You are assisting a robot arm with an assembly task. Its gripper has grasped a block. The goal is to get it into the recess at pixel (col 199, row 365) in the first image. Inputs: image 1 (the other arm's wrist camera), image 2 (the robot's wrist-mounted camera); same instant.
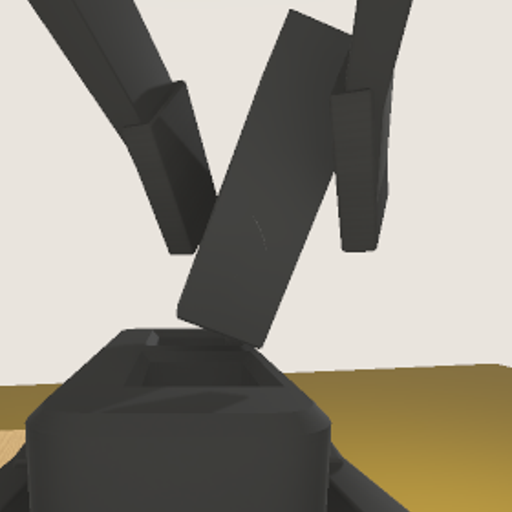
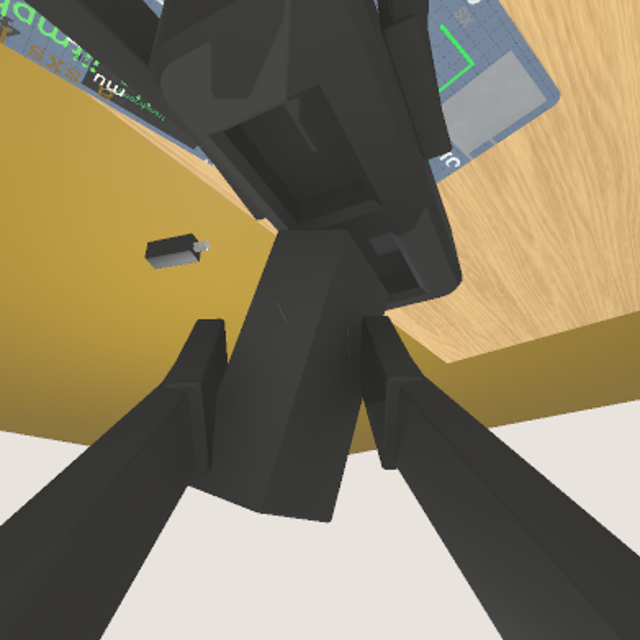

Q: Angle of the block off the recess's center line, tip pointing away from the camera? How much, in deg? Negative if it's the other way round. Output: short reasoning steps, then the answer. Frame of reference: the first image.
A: If it were straight, the block would be seen about 85° from end-on
It's seen about 85° from end-on
Its rear end leans 85 - 85 = 0°
So: 0
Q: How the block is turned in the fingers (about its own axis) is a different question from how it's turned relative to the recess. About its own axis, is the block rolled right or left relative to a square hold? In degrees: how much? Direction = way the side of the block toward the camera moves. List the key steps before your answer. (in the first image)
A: Across its tip, its midline runs from (178,312) to (249,338)
Square in the fingers, that would run from (182,312) to (247,339)
So it's rolled about 29° right
So: 29 degrees right
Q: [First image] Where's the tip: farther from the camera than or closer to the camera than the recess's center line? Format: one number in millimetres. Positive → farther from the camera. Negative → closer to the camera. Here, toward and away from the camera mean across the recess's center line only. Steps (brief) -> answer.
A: The first image: tip at (213,325), recess at (199,365)
The second image: tip at (337,263), recess at (305,175)
Let g be the gap along the axis, d the offset away from the first image's camera, and s the offset to the right in the first image
s ≈ 2.9 mm
In the first image it looks 9.4 mm out along the axis: 0.99 g + 0.17 d = 9.4
In the second image it looks 22.4 mm out along the axis: 0.7 g + 0.66 d + 0.27 s = 22.4
Solving: g = 4.7 mm, d = 27.7 mm
So: 27.7
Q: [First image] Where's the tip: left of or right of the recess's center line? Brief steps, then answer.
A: Tip at (213,325), recess at (199,365)
Gap along the axis ≈ 4.8 mm
Pushed straight in, it lands at (213,345)
Its miss has a component of 13.9 px right
Scale that way ≈ 4.79 px/mm
Offset = 13.9 / 4.79 = 2.9 mm
So: right
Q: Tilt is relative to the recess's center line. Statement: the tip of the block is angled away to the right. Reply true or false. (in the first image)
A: false
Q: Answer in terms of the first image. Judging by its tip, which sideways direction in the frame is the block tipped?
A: Left
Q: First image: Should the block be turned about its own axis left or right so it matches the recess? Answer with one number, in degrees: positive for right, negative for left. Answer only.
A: 0
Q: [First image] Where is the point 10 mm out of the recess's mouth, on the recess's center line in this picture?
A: (199,310)
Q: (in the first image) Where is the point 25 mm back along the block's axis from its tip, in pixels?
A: (253,222)
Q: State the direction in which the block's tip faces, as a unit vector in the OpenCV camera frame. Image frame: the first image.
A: [-0.35, 0.92, 0.18]
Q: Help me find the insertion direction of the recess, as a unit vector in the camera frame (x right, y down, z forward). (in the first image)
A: [0.00, 0.98, 0.17]
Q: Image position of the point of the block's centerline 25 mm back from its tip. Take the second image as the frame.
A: (310,352)
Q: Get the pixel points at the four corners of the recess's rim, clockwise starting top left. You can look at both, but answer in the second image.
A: (222,138), (313,97), (373,205), (299,230)
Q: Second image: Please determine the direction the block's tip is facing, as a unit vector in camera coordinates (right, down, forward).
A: [0.28, -0.89, 0.36]
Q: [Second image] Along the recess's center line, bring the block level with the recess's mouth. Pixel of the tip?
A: (336,248)
